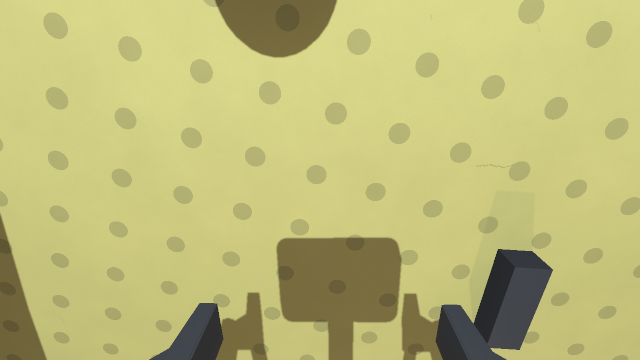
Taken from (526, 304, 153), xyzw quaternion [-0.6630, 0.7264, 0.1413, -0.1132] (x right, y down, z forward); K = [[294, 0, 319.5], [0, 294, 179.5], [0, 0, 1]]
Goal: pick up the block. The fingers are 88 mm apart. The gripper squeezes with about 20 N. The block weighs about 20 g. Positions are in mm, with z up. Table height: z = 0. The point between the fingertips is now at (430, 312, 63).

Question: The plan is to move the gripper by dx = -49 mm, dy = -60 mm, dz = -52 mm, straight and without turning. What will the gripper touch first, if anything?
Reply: The block

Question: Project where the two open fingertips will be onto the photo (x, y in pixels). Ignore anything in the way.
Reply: (360, 309) and (504, 310)

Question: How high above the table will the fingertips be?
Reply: 11 mm
